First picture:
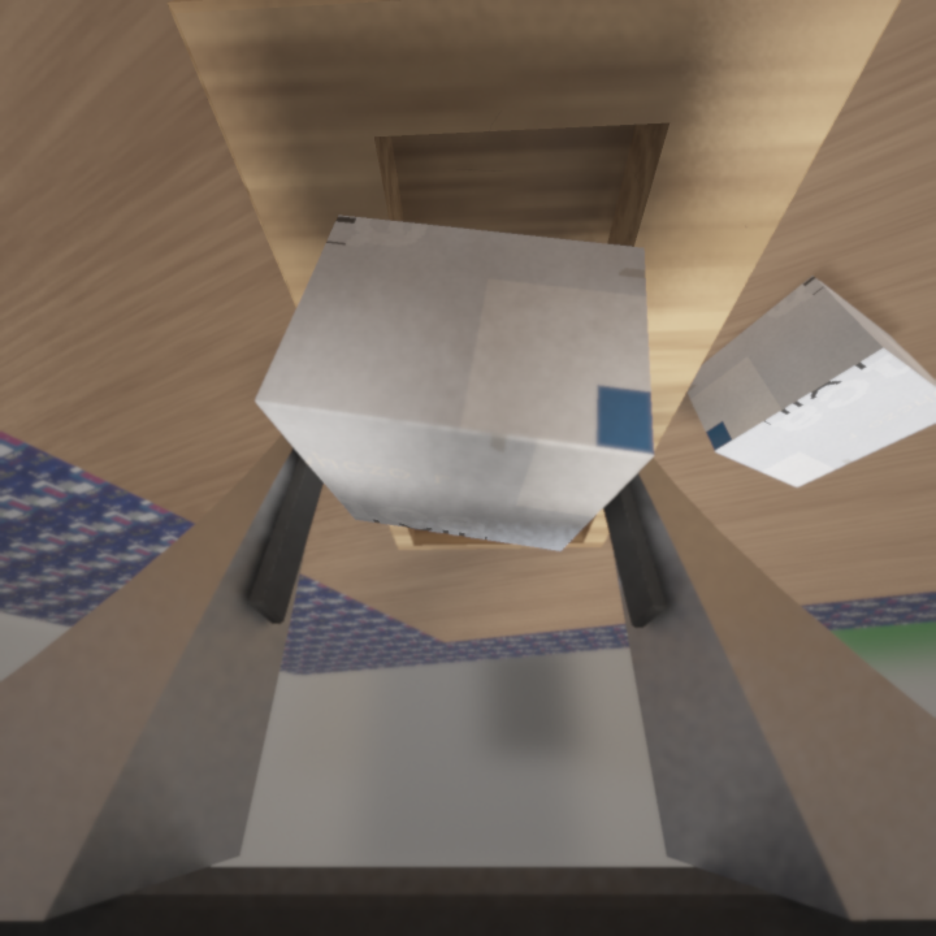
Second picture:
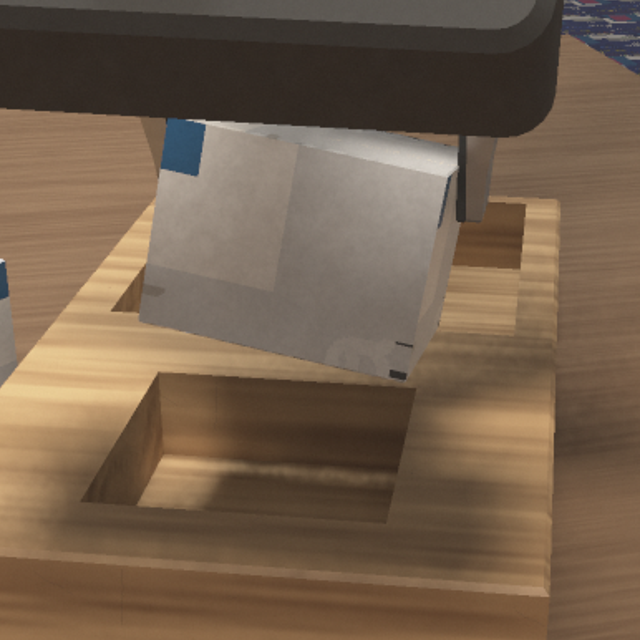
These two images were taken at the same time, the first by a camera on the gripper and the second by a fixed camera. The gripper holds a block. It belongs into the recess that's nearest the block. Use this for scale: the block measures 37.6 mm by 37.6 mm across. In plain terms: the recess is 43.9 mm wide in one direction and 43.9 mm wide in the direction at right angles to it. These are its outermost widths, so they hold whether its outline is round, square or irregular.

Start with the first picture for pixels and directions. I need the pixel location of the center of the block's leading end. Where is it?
[482, 339]

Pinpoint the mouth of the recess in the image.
[512, 274]

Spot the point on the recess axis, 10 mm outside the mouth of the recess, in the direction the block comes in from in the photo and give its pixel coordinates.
[516, 303]

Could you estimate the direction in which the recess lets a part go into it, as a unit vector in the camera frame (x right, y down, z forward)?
[0.00, -0.81, 0.59]

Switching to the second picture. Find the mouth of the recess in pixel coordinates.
[261, 440]

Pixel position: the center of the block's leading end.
[299, 325]

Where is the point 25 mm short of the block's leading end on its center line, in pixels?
[330, 157]

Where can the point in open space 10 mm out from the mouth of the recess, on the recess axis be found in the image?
[259, 382]

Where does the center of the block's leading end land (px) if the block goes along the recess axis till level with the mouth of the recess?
[301, 442]

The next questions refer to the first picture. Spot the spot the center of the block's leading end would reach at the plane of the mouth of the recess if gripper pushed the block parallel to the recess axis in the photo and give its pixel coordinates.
[480, 276]

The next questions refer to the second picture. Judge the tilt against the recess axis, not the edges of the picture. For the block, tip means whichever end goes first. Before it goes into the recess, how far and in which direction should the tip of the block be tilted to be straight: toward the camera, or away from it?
9.2° away from the camera

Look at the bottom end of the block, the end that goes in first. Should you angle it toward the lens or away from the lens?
away

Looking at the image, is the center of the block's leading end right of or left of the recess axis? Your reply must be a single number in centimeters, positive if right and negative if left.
0.6

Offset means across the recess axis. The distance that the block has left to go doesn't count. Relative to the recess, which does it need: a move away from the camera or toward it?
away

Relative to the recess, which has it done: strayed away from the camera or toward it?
toward

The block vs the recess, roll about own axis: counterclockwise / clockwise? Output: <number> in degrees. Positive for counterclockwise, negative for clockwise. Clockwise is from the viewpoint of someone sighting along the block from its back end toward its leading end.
-3.5

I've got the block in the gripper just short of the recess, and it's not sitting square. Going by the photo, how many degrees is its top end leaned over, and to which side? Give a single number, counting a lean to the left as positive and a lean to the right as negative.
-11.0°

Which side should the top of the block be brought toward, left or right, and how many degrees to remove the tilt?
Left, 11.0°

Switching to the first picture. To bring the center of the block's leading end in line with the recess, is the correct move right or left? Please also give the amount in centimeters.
Right, 0.6 cm

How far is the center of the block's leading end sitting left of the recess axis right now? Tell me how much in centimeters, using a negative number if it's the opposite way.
0.6

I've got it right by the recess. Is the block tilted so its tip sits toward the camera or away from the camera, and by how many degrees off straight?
Tip toward the camera, 10.2°

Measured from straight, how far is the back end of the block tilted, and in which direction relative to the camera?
10.2°, away from the camera
